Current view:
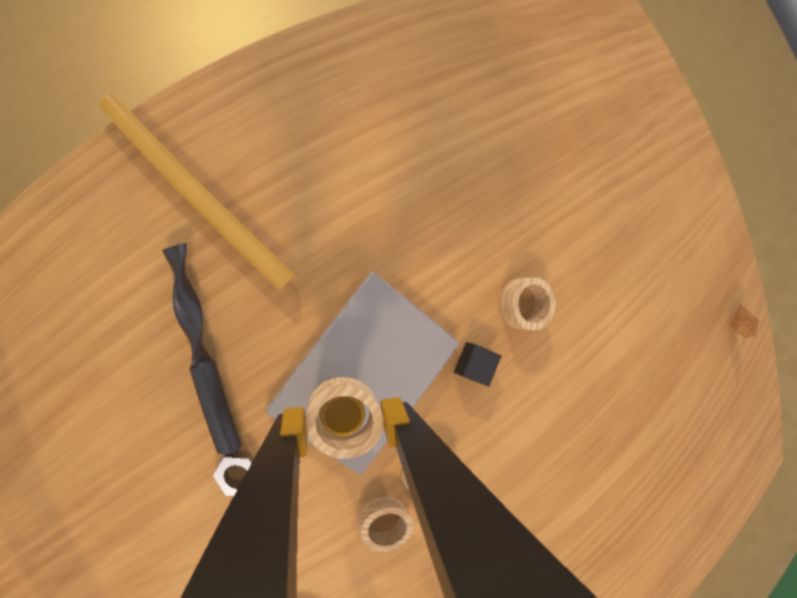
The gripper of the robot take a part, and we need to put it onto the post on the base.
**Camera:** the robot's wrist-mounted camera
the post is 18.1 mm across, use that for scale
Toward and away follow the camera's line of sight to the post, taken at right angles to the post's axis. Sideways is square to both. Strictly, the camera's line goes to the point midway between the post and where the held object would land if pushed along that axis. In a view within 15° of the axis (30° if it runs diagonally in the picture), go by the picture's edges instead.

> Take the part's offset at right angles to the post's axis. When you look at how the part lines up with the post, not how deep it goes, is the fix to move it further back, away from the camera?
Yes
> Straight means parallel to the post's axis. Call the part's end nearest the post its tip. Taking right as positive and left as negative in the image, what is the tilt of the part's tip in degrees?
6°
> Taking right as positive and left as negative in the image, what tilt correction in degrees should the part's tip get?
-6°
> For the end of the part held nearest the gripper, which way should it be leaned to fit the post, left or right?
right
